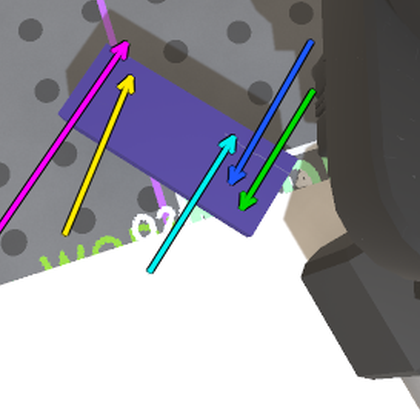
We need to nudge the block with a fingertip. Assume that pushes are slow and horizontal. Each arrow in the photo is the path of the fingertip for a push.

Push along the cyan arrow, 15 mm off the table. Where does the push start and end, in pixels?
From (150, 270) to (233, 137)

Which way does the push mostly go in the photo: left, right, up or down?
up

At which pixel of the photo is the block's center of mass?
(178, 142)

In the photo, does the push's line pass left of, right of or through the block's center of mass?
Right of it

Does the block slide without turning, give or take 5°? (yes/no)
no
